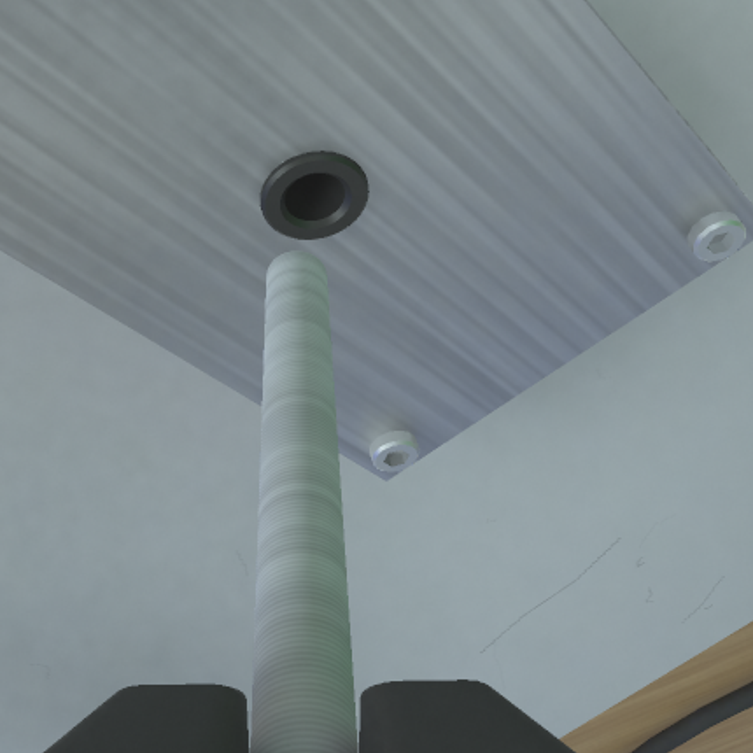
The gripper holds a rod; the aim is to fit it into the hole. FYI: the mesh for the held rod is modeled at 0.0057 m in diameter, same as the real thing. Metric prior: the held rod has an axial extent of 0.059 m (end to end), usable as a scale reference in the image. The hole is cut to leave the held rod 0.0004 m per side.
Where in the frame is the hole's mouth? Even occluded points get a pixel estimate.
[315, 201]
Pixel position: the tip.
[296, 274]
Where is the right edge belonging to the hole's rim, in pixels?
[345, 193]
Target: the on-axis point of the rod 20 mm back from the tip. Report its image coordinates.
[298, 408]
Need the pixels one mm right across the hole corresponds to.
9.4
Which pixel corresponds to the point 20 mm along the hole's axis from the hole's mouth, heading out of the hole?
[354, 338]
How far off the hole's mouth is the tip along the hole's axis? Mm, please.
14 mm
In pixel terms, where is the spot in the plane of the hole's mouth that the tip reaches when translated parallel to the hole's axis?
[275, 185]
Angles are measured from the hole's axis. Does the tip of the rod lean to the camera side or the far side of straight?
It leans to the far side, by 14°.
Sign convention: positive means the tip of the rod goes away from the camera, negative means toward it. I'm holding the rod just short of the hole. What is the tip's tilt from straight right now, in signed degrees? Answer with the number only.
14
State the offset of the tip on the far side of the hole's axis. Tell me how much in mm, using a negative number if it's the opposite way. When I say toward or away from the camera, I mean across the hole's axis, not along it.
-3
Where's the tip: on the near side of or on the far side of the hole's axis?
Near side
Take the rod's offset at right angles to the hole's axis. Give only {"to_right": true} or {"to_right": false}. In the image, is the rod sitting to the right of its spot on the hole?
{"to_right": false}
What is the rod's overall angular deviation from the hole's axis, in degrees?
16°
